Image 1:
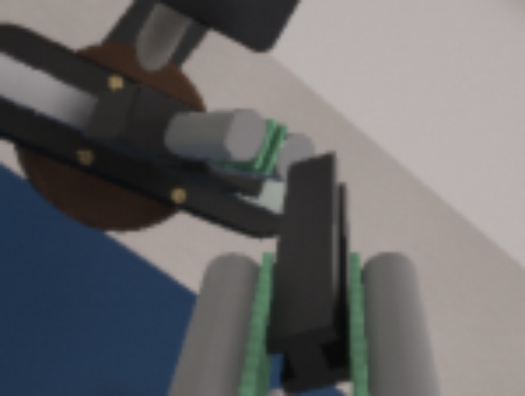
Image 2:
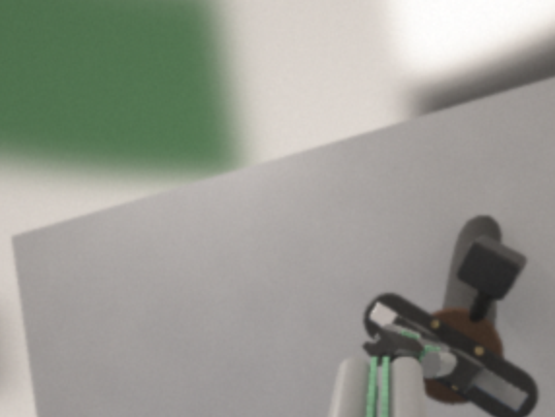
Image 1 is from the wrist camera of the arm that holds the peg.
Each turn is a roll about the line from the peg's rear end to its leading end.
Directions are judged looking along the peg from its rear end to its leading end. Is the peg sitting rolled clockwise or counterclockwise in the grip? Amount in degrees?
counterclockwise, 16.9°
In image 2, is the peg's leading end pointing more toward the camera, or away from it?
toward
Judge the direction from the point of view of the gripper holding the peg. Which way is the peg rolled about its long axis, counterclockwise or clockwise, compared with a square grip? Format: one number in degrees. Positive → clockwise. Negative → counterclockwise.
-16.9
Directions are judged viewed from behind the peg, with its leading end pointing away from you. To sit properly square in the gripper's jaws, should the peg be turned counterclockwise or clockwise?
clockwise
